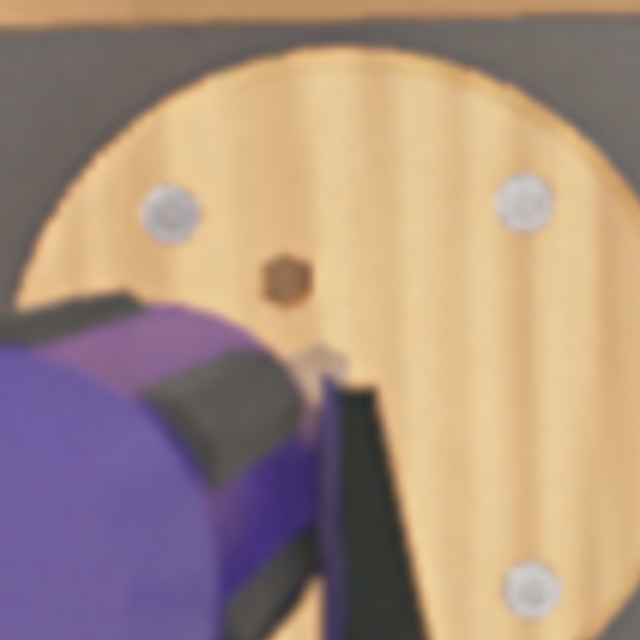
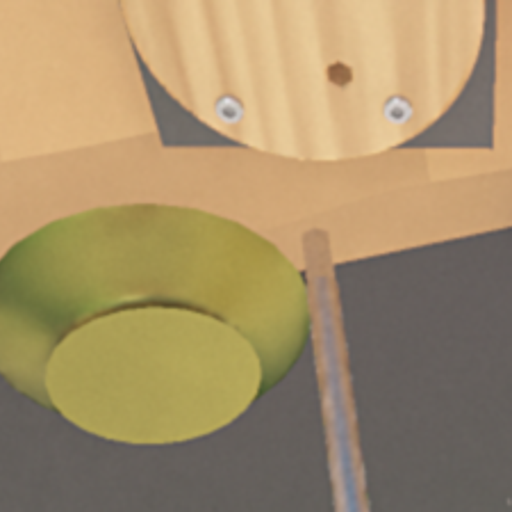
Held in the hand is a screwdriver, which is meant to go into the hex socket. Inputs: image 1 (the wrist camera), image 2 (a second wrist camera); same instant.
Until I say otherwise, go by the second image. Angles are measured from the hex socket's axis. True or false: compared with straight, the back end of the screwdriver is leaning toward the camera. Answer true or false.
false
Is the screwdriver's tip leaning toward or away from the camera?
It's leaning toward the camera.
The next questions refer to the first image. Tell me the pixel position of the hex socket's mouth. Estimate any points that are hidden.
[288, 282]
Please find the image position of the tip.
[322, 373]
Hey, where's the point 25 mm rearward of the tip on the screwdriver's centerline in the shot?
[272, 404]
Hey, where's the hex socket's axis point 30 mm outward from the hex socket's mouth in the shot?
[307, 333]
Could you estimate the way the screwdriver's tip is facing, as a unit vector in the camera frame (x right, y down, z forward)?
[0.15, -0.04, 0.99]
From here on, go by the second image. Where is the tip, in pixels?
[315, 236]
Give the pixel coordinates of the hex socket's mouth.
[339, 76]
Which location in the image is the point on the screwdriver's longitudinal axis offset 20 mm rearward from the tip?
[329, 339]
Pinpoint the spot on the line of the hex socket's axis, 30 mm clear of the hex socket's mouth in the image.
[324, 196]
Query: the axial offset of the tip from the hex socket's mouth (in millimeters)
40.6
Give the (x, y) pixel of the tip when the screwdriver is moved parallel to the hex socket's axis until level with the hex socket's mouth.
[335, 69]
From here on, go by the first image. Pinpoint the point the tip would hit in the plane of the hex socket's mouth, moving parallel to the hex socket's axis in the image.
[294, 298]
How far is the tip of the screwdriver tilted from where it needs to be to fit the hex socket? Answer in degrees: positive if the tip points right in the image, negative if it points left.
+11°
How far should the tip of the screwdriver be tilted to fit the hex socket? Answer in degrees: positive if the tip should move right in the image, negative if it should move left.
-11°
